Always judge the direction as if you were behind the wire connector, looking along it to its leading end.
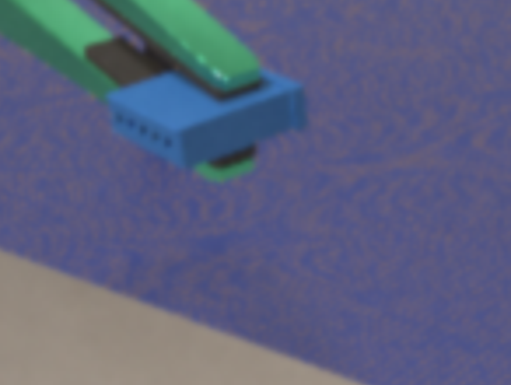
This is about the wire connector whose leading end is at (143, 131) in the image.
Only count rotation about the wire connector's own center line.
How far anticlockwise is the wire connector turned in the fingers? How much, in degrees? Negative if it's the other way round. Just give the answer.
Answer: -13
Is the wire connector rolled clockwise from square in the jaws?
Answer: yes
